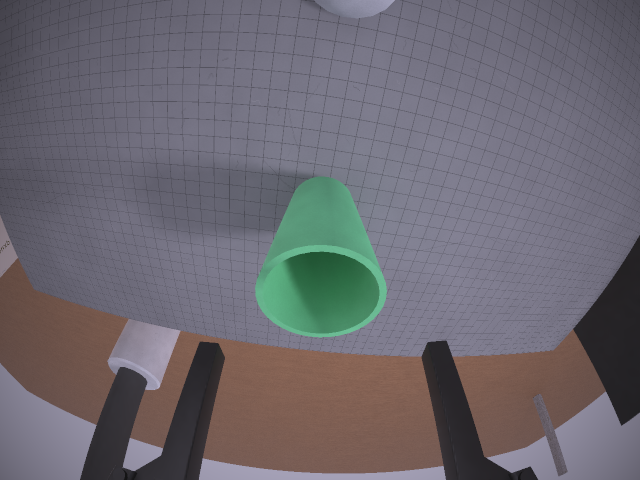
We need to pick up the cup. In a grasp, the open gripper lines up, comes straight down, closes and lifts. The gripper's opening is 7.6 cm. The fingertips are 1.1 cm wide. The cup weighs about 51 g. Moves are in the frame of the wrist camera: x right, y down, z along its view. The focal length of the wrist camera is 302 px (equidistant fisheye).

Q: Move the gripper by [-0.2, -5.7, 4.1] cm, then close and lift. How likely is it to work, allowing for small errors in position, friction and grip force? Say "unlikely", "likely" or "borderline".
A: unlikely

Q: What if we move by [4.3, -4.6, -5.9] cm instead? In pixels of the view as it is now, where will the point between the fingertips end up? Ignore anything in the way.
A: [555, 218]

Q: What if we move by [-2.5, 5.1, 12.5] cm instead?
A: [289, 356]

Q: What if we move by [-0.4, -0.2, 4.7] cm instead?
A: [313, 317]

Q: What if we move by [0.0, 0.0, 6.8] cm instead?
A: [321, 311]
